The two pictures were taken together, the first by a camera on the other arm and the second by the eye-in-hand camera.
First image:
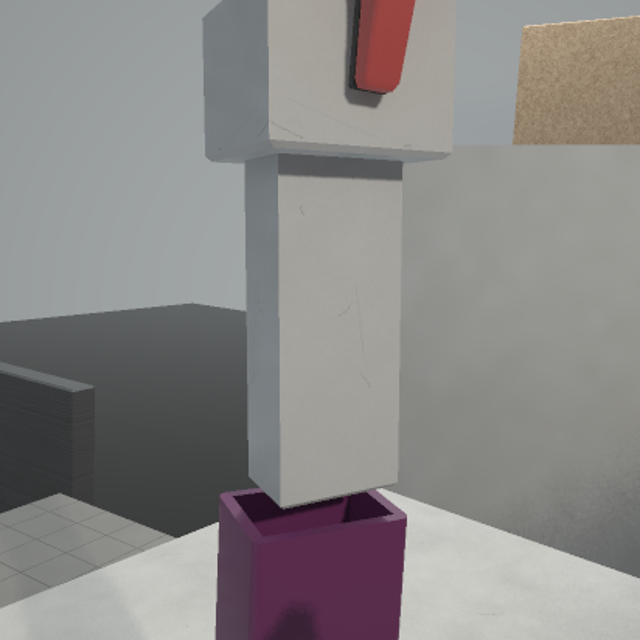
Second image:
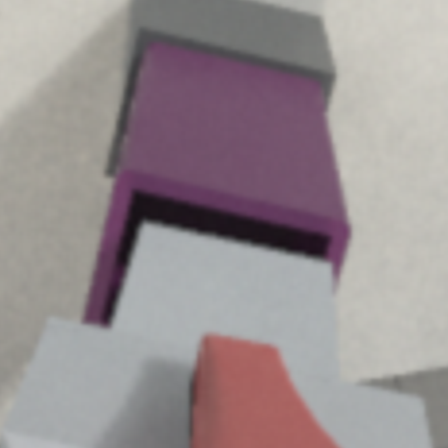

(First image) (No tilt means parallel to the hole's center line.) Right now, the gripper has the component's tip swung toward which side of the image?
Right
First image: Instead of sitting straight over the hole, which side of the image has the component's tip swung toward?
Right
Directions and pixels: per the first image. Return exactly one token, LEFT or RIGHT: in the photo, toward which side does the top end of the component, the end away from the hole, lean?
LEFT
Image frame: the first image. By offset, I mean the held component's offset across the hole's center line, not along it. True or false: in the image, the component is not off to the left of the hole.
True
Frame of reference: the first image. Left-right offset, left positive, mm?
-2 mm
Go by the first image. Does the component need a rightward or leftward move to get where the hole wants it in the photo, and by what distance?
Leftward, 2 mm
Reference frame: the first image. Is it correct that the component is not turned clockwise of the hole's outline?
Yes
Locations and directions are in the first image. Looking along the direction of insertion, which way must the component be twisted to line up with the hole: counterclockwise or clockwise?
clockwise
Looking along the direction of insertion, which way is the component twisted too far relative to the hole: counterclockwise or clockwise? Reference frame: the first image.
counterclockwise
